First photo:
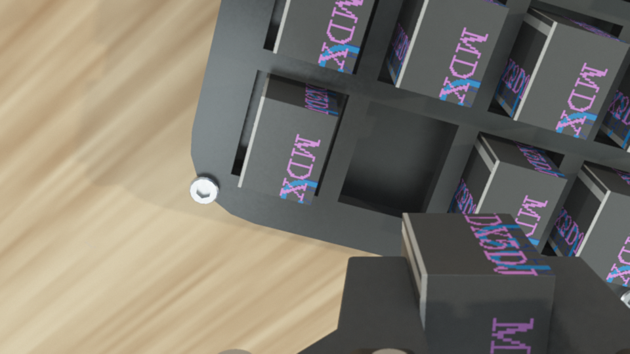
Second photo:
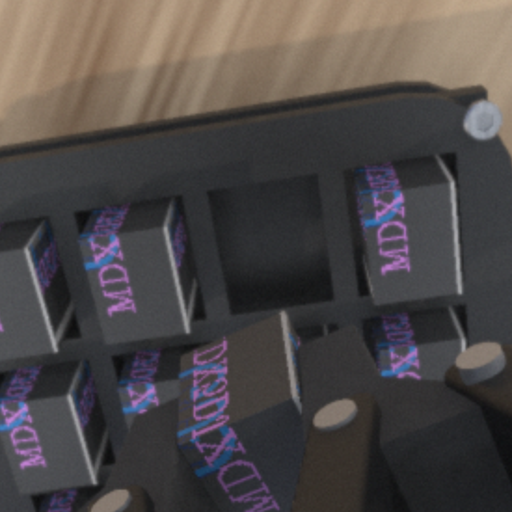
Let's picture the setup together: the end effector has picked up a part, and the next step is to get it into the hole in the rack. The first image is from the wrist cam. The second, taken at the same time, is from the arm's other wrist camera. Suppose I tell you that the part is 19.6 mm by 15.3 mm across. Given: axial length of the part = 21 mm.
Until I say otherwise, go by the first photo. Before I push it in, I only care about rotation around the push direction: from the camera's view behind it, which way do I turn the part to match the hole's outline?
Clockwise

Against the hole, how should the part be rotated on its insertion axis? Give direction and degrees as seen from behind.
Clockwise 16°

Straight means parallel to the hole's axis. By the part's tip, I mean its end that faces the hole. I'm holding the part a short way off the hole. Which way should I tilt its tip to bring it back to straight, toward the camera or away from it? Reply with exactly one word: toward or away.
toward

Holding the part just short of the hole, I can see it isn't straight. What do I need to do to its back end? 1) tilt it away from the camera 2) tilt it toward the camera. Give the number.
1

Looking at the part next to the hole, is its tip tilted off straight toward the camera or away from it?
Its tip is tilted off away from the camera.

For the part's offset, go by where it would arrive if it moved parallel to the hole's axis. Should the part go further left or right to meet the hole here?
left

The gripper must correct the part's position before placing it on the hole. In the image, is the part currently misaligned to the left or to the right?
To the right

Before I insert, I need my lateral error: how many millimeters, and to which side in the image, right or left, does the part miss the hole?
3.2 mm, right

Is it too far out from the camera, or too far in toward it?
Too far in toward the camera, 1.3 mm.

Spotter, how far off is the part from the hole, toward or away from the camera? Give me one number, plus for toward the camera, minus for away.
+1.3 mm

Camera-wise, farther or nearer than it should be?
Nearer
